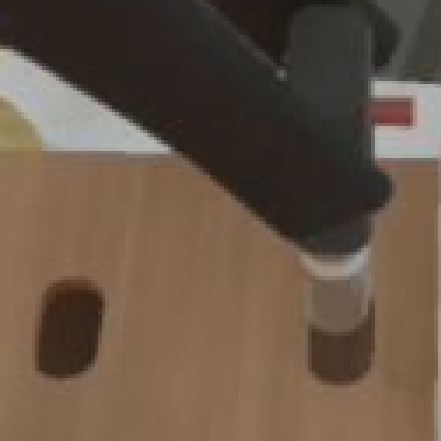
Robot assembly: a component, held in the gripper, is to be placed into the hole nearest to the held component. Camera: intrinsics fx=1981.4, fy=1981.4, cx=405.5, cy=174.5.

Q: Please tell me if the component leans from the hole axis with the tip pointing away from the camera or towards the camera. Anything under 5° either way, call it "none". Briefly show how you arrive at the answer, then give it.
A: If it were straight, the component would be seen about 34° from end-on
It's seen about 34° from end-on
Its back end leans 34 - 34 = 0°
=> none

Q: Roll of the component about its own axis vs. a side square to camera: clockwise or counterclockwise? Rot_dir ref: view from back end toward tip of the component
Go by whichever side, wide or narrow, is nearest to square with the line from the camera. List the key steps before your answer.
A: Across its tip, its midline runs from [309, 285] to [367, 287]
Square to the camera, that would run from [309, 288] to [367, 284]
So it's rolled about 5° clockwise
=> Clockwise

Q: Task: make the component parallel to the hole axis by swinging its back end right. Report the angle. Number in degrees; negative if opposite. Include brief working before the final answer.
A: Tip at [338, 286]
30 mm back along its center line: [330, 139]
If it were straight, that would be at [330, 139]
The difference has a component of 0.0 px left
At about 8.75 px/mm, that's 0.0 / 8.75 = 0.0 mm
Its back end leans asin(0.0 / 30) = 0° that way
=> 0

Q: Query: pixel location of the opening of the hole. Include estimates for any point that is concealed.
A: [341, 333]

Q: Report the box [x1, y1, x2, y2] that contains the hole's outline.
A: [307, 283, 375, 385]

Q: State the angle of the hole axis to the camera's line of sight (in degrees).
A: 33

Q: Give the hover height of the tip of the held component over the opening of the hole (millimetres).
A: 11.0

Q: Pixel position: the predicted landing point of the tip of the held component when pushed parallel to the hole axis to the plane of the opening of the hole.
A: [341, 333]
